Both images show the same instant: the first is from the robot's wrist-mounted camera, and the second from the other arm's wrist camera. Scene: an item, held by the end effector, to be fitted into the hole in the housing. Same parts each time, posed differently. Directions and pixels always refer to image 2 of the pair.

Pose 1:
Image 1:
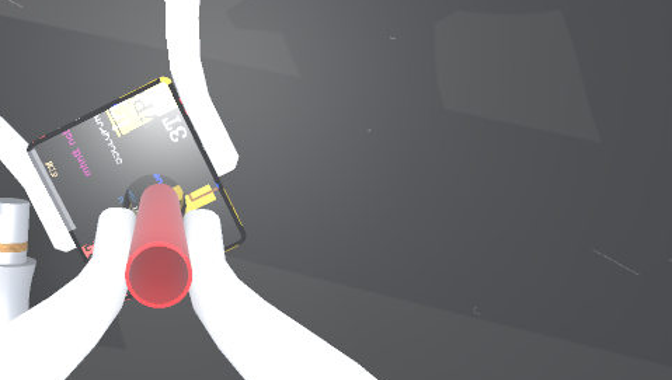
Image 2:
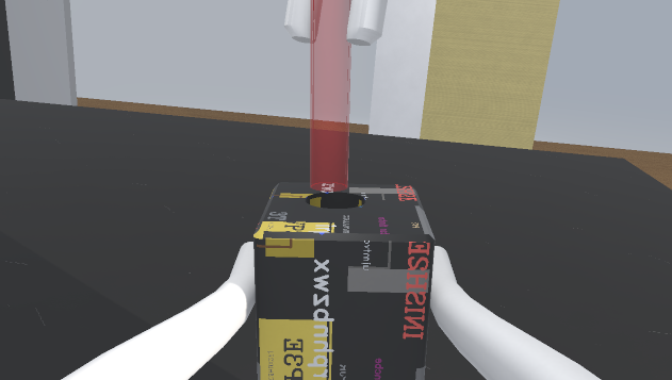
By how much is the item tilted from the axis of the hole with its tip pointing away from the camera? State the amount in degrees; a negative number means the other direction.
0
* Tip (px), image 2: (329, 186)
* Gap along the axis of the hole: 3 mm

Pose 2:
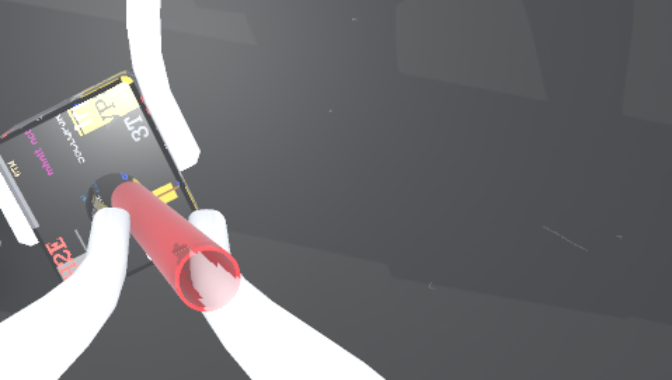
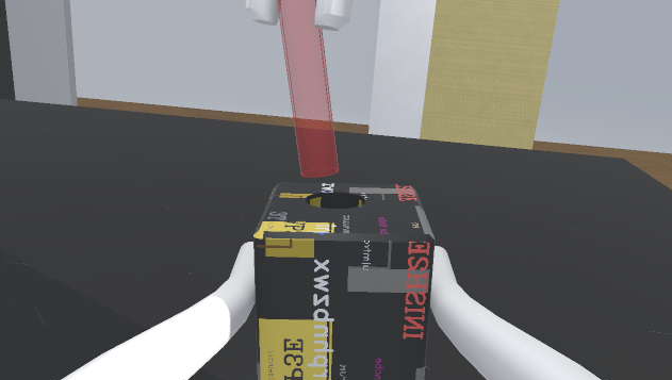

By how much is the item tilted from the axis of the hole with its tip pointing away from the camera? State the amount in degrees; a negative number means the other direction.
0
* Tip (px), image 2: (319, 172)
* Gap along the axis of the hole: 6 mm

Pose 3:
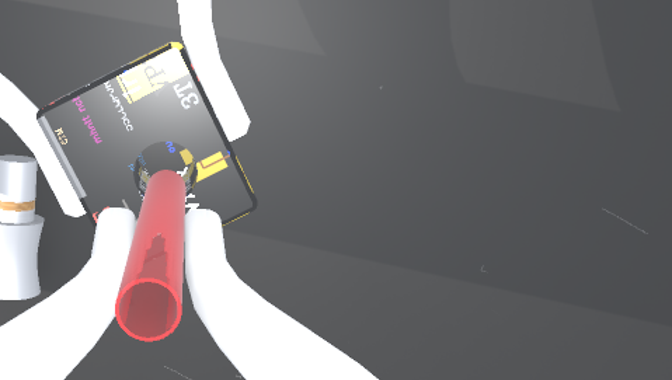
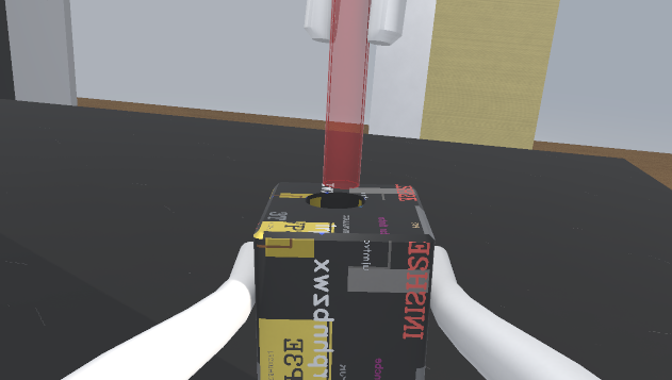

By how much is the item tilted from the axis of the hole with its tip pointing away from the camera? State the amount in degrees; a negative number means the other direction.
0
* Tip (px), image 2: (341, 184)
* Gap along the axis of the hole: 3 mm

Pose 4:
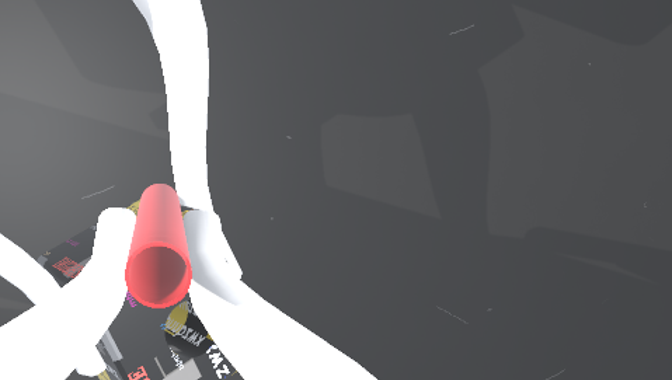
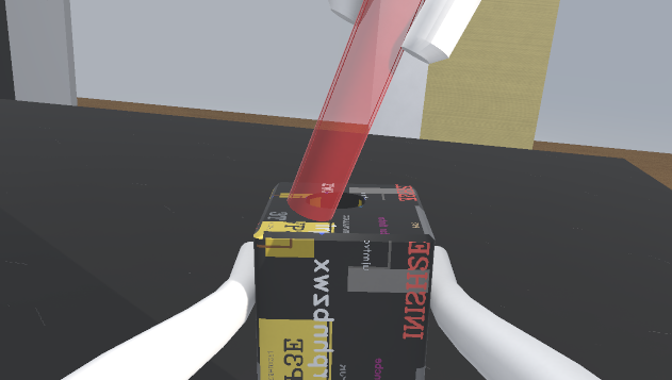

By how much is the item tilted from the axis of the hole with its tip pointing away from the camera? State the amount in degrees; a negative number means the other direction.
10
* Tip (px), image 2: (310, 207)
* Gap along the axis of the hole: 8 mm

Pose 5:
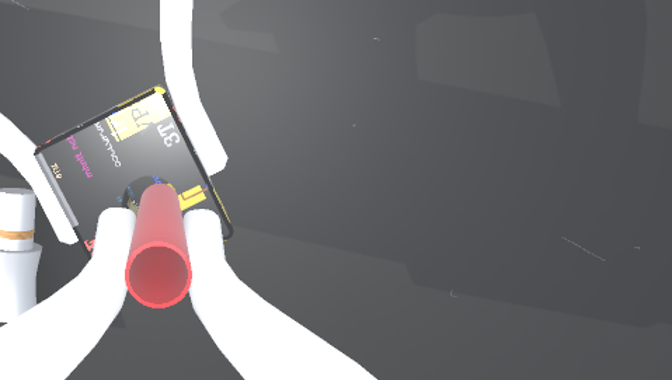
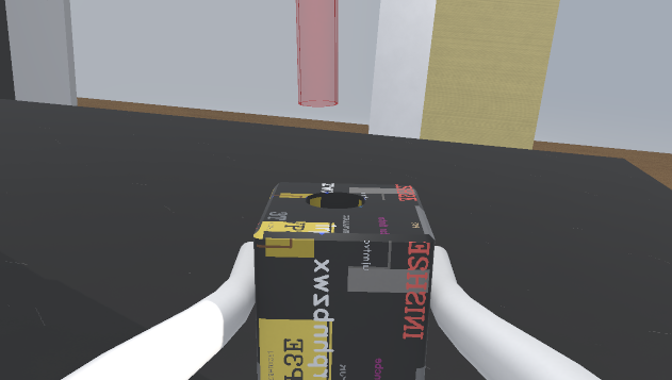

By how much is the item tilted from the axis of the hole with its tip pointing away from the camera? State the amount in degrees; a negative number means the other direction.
2
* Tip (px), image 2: (318, 103)
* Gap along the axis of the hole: 22 mm

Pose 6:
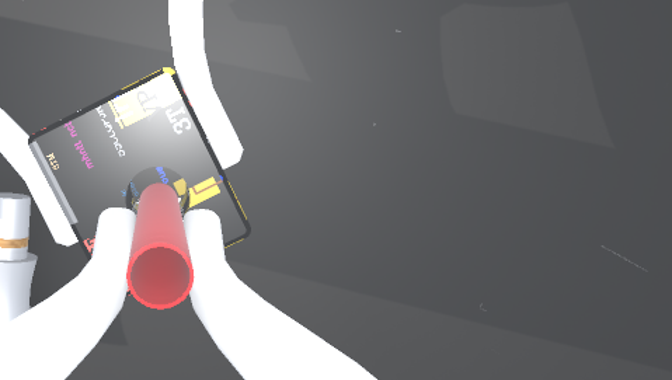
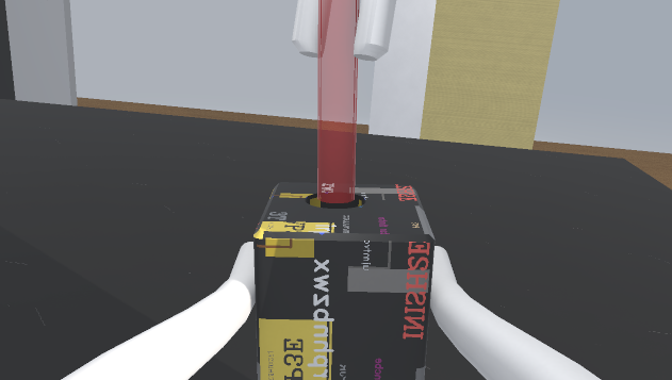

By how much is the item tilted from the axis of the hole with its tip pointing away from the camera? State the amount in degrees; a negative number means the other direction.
0
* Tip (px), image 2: (336, 198)
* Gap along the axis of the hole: 0 mm
